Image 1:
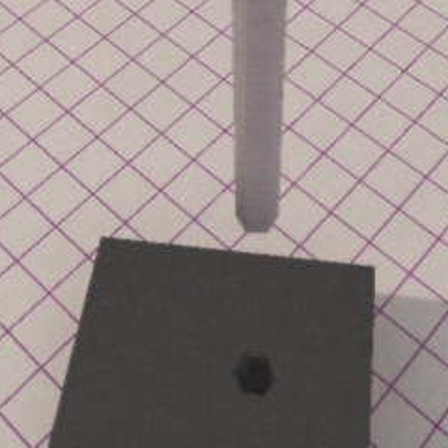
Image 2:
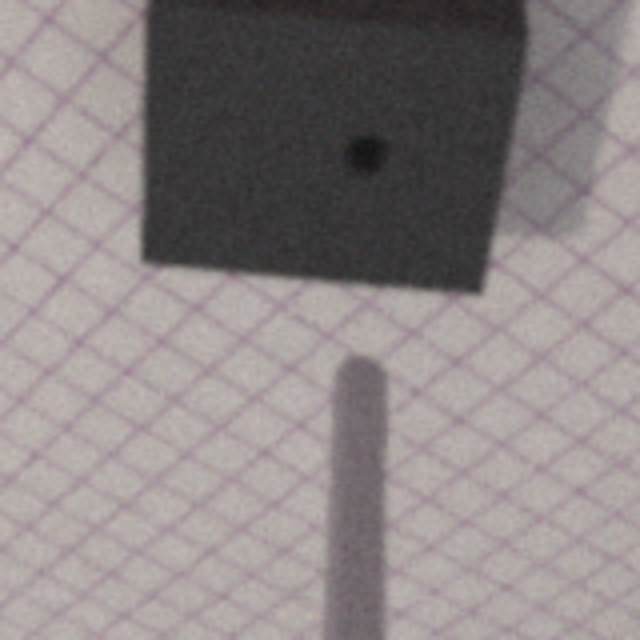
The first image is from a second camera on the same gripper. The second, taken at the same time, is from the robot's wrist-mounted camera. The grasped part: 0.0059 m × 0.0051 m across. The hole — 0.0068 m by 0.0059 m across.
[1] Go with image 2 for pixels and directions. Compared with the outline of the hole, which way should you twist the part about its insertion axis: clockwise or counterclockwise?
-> Twist it clockwise.

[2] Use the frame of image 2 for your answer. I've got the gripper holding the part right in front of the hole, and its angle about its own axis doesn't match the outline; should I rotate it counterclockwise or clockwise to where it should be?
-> Rotate it 7° clockwise.

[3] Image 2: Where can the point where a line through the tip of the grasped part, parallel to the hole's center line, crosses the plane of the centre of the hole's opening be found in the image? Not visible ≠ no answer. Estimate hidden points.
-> [369, 141]

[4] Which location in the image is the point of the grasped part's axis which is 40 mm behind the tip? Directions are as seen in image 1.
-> [259, 29]

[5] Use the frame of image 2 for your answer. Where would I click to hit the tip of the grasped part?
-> [360, 370]

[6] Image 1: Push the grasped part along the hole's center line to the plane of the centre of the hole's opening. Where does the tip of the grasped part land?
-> [257, 357]

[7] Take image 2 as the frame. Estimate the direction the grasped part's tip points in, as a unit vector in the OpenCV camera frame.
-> [-0.01, -0.50, 0.86]

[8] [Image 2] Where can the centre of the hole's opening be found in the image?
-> [368, 156]

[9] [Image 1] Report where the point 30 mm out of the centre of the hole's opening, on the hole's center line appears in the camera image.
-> [255, 285]

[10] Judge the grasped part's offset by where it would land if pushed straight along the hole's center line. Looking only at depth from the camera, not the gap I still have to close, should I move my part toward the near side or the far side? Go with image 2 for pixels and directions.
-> Toward the far side.

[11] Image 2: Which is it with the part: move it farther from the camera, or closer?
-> Move it farther from the camera, 3 mm.

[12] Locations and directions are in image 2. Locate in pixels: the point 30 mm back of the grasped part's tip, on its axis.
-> [355, 585]

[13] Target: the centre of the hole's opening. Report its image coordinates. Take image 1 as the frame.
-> [256, 373]

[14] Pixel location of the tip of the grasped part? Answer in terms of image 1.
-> [257, 217]

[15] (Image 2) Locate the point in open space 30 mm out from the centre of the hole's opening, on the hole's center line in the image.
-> [363, 303]

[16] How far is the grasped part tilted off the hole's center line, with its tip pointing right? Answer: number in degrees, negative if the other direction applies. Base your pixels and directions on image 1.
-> 0
